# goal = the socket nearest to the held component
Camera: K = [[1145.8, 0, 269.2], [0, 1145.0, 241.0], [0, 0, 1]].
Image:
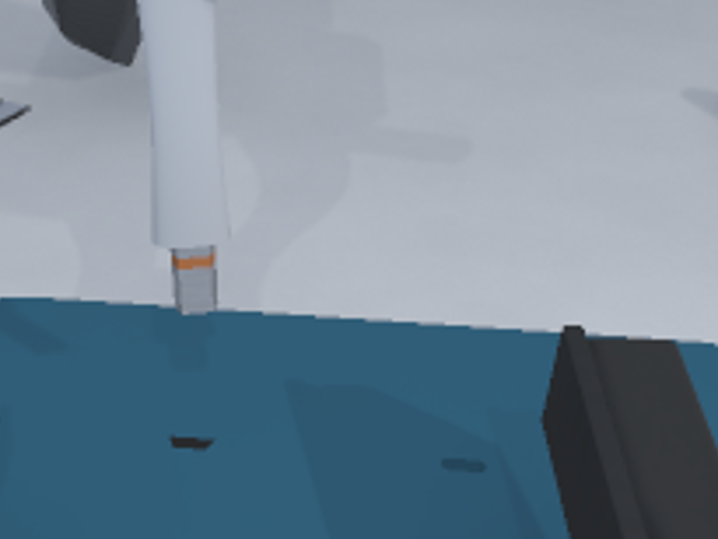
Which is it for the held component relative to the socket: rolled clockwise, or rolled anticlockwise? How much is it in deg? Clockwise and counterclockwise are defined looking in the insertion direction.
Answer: Can't tell exactly from this view: probably between 8° clockwise and 24° anticlockwise. A closer look or another angle would help.

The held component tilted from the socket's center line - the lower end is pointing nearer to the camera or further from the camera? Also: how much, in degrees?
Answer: 0°

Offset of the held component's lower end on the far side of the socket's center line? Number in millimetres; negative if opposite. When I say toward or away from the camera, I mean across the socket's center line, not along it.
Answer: -0.2
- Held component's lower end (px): [197, 310]
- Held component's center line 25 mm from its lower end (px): [181, 66]
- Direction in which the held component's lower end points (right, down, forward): [0.03, 0.87, 0.49]
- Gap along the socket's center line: 16.6 mm
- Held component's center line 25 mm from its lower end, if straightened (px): [188, 66]
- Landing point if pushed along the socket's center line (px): [202, 443]
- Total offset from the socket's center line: 1.2 mm
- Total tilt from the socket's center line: 1°
